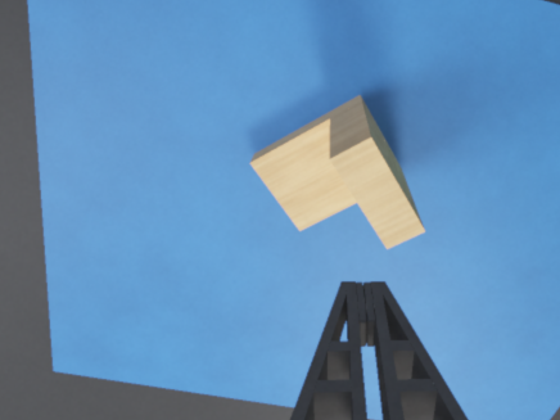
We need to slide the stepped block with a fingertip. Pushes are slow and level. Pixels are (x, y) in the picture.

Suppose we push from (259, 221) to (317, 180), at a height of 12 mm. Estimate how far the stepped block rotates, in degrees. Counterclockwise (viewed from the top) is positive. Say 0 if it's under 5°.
0

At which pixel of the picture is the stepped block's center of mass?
(350, 168)
